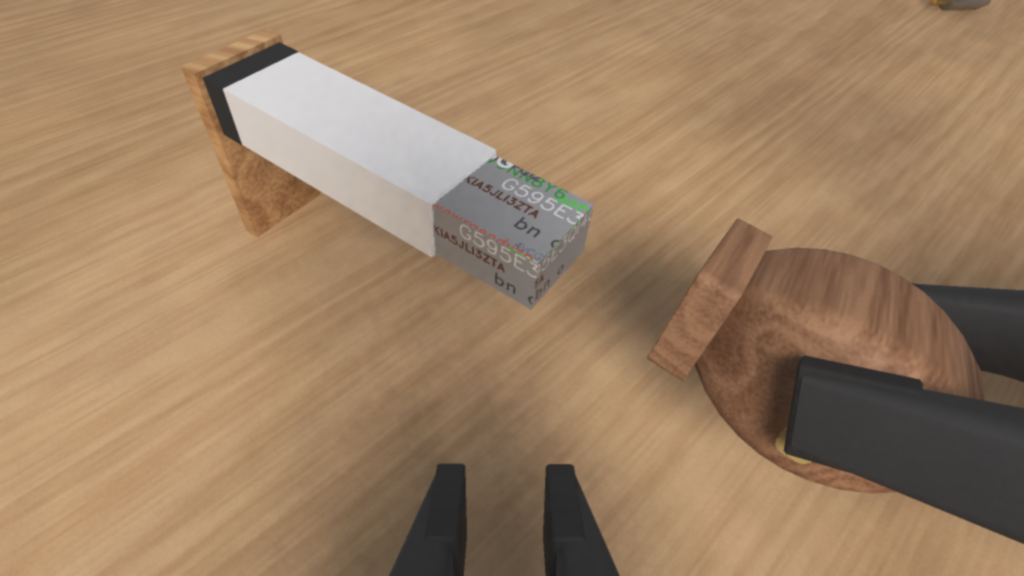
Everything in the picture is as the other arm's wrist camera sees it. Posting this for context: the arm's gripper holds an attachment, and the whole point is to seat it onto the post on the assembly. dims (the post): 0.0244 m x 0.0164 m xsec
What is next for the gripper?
Swing the attachment's back end 3° up in the image and 3° towards the camera, pivoting on its leading end. Twist it 16° counterclockwise, as seen from its back end. Shift the attachment 8.2 mm down in the image and 1.7 mm towards the camera. Then slide it straight on.

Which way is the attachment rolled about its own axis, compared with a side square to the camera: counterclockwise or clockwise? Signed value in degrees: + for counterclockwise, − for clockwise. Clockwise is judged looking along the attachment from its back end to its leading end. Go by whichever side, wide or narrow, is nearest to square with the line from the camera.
30

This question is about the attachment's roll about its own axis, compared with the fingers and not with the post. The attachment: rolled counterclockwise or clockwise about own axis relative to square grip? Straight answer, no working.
counterclockwise
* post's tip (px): x=562, y=256
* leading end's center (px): x=693, y=285
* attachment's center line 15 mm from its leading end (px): x=755, y=321
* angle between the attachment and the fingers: 25°
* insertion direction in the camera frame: [-0.82, -0.48, 0.33]
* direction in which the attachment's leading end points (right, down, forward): [-0.81, -0.52, 0.28]
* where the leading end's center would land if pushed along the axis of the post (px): x=580, y=227
